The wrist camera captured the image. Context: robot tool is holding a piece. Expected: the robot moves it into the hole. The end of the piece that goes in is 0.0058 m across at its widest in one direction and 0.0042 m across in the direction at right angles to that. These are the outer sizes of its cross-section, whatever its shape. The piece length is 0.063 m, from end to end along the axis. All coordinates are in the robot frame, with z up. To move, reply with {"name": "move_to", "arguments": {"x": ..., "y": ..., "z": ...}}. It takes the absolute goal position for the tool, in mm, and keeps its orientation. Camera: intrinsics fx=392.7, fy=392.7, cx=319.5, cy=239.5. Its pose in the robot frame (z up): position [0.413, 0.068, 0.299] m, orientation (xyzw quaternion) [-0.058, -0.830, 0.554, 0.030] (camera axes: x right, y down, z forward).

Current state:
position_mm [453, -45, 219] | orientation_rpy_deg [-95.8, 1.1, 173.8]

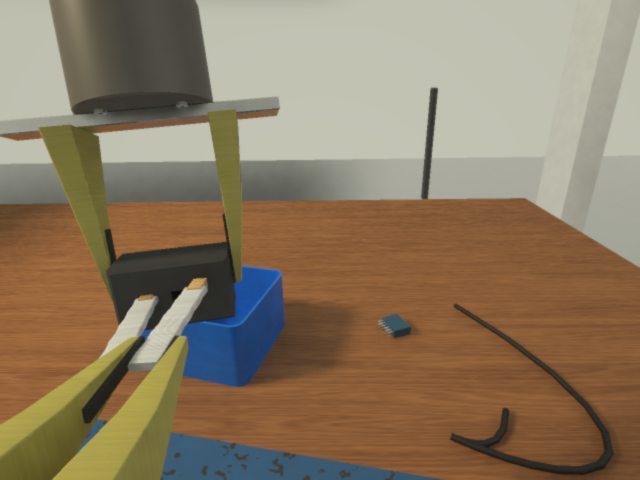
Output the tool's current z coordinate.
219 mm

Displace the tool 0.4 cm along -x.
{"name": "move_to", "arguments": {"x": 449, "y": -45, "z": 219}}

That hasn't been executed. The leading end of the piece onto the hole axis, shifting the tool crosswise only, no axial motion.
{"name": "move_to", "arguments": {"x": 463, "y": -44, "z": 213}}
